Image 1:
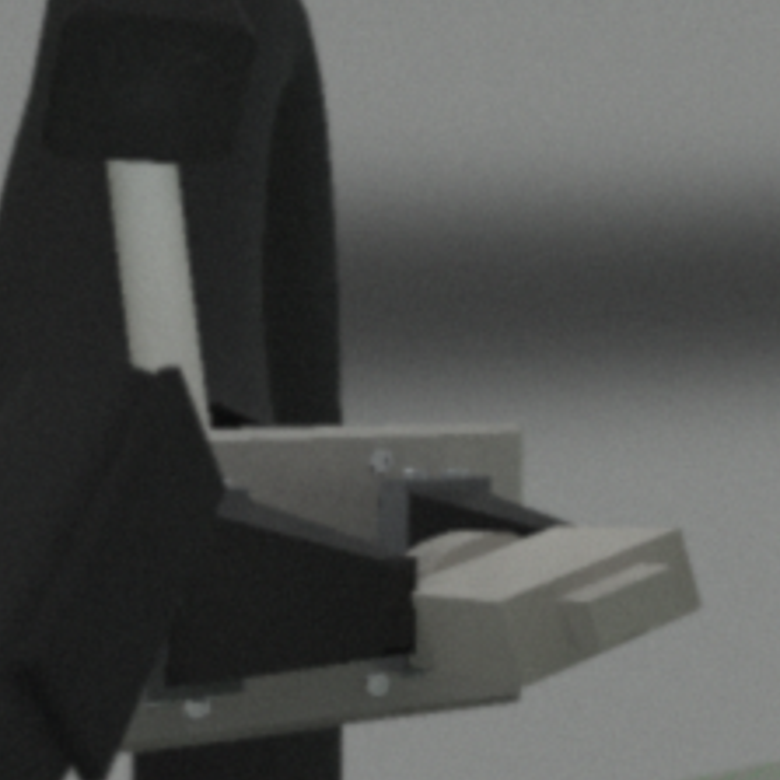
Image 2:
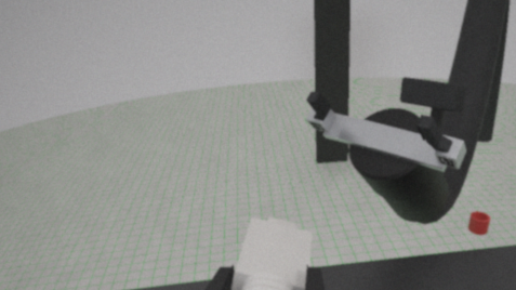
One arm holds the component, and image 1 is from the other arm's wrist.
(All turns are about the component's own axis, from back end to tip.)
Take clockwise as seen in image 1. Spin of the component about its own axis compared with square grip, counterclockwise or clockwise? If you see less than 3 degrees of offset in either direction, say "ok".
counterclockwise
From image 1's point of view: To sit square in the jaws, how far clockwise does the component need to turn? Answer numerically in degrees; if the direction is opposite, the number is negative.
+17
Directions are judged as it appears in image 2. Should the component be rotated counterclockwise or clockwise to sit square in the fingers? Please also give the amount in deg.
17 degrees counterclockwise
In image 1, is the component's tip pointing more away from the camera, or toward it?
toward
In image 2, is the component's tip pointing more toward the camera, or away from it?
away
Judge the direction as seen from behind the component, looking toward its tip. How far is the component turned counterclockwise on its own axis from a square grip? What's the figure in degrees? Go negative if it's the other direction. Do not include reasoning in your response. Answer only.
-17
